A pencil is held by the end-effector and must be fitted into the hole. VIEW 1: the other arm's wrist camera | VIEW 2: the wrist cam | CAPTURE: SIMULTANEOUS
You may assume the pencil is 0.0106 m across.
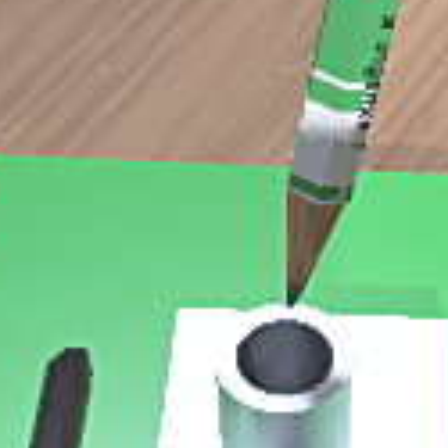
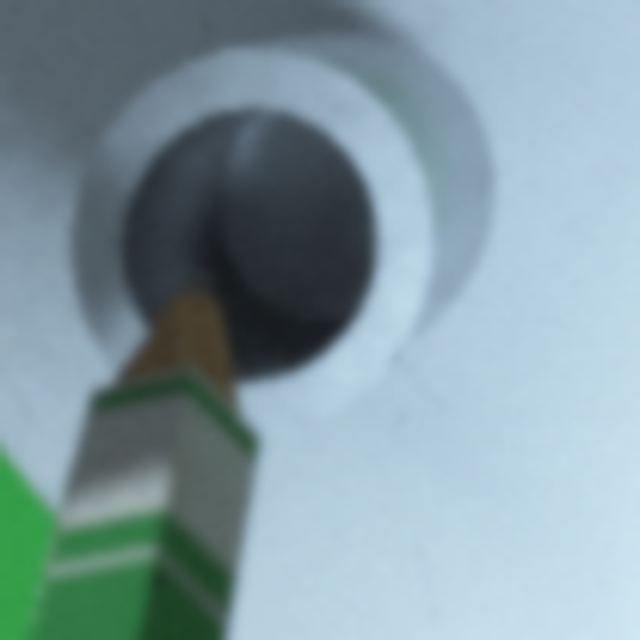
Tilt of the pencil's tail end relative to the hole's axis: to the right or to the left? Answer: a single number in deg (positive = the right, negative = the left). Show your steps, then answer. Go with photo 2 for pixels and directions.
Leading end at (200, 276)
30 mm back along its center line: (144, 549)
If it were straight, that would be at (98, 332)
The difference has a component of 46.2 px to the right
At about 19.82 px/mm, that's 46.2 / 19.82 = 2.3 mm
Its tail end leans asin(2.3 / 30) = 4° that way, so its leading end points to the left
=> 4
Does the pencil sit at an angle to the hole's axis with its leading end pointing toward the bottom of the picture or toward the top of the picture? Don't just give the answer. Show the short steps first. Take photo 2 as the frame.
Leading end at (200, 276)
30 mm back along its center line: (144, 549)
If it were straight, that would be at (98, 332)
The difference has a component of 220.7 px toward the bottom of the picture
At about 20.84 px/mm, that's 220.7 / 20.84 = 10.6 mm
Its tail end leans asin(10.6 / 30) = 21° that way, so its leading end points toward the top of the picture
=> Up
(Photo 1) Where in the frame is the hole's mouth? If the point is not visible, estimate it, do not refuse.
(284, 356)
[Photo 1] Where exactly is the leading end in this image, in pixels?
(290, 307)
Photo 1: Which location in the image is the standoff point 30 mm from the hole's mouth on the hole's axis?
(282, 222)
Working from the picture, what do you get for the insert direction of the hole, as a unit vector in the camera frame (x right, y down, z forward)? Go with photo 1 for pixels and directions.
[-0.06, 0.65, 0.76]
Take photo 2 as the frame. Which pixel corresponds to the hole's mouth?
(249, 247)
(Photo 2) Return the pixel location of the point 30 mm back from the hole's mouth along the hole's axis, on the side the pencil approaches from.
(159, 296)
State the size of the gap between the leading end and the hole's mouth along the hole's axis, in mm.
11.8 mm
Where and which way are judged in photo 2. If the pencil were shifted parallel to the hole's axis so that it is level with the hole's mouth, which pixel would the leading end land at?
(233, 257)
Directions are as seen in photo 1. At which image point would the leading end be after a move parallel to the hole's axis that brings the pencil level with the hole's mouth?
(291, 357)
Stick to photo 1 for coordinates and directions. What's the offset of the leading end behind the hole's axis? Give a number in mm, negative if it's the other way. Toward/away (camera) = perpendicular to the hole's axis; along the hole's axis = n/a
-0.2
